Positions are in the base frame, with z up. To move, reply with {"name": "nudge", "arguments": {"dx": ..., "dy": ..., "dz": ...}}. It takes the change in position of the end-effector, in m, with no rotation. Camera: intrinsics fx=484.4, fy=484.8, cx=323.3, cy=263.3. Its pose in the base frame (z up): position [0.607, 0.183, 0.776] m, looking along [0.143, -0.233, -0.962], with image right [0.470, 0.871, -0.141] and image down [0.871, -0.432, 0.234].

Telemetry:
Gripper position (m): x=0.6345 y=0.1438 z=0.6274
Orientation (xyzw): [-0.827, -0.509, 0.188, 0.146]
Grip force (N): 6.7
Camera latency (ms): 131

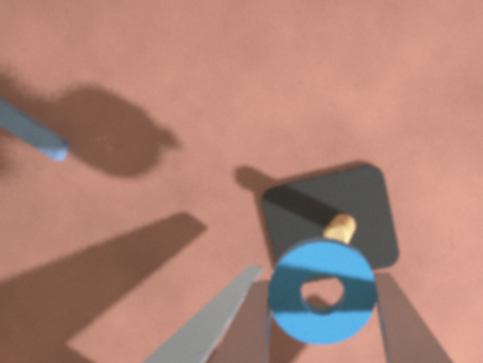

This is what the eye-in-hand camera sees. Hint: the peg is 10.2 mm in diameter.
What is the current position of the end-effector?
x=0.6345 y=0.1438 z=0.6274
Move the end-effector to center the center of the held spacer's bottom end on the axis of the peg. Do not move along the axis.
{"name": "nudge", "arguments": {"dx": -0.0082, "dy": 0.0044, "dz": 0.0000}}
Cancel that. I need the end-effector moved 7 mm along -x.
{"name": "nudge", "arguments": {"dx": -0.0070, "dy": 0.0000, "dz": 0.0000}}
